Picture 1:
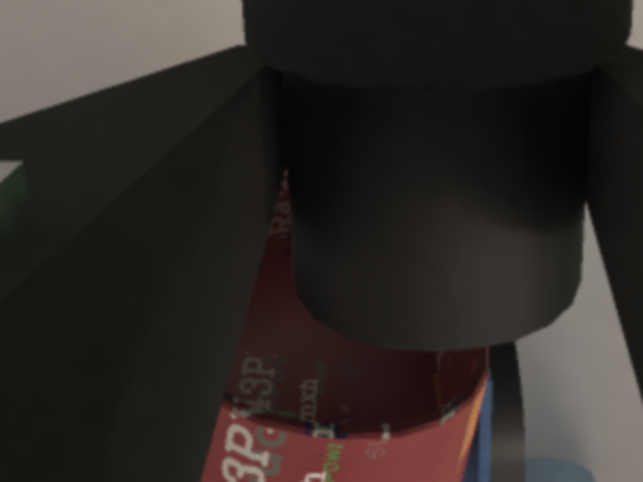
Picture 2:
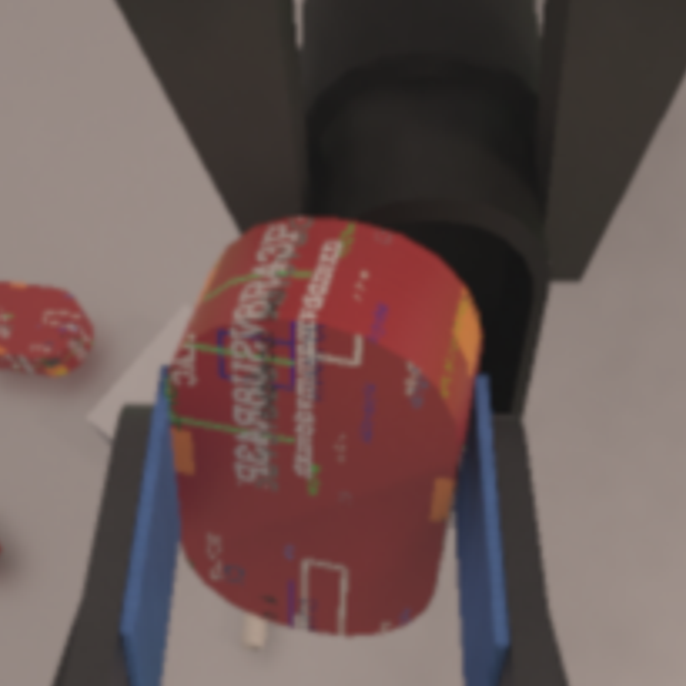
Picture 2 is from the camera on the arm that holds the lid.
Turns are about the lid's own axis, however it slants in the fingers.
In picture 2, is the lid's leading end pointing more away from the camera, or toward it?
away
